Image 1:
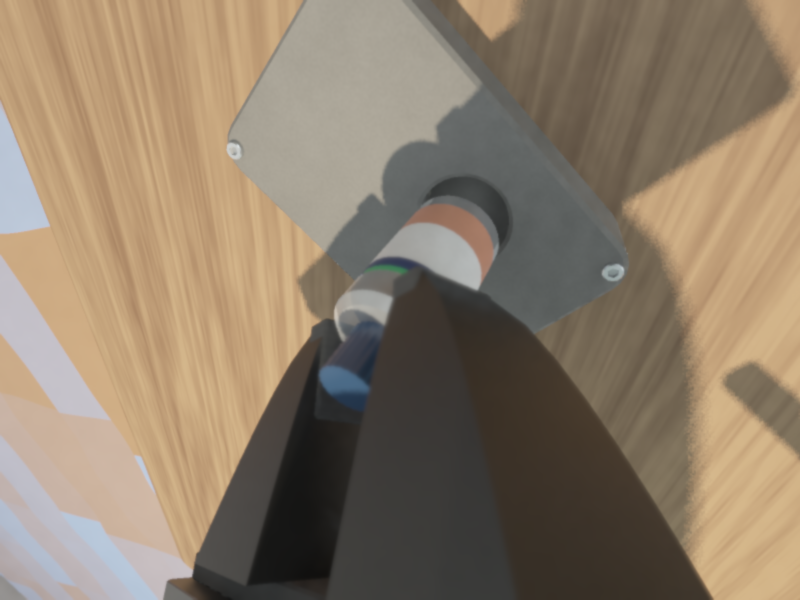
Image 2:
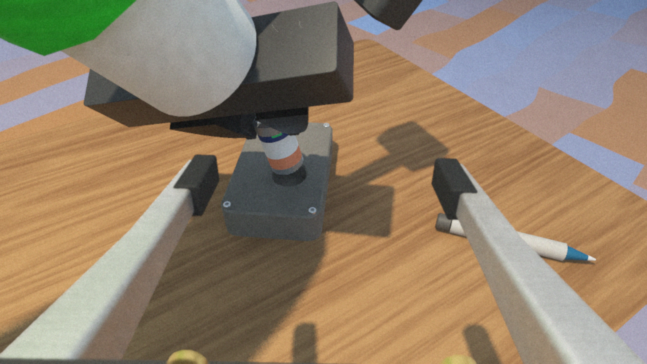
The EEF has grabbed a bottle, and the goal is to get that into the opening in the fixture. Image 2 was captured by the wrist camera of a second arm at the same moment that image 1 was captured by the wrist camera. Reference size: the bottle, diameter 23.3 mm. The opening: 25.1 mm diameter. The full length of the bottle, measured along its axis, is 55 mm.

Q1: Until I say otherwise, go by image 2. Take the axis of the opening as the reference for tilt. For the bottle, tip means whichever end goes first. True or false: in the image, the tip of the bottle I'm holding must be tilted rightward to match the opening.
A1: False
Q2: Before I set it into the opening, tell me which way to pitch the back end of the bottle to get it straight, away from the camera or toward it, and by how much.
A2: Toward the camera by 4°
